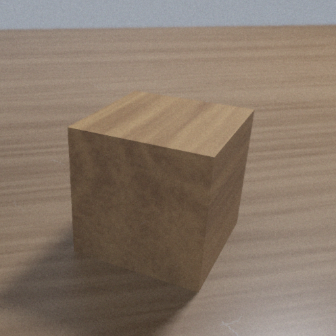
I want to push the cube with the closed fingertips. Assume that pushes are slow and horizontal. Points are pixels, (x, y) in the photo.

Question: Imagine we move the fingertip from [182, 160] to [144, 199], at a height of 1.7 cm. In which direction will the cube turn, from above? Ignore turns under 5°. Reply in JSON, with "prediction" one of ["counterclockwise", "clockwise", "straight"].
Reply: {"prediction": "counterclockwise"}
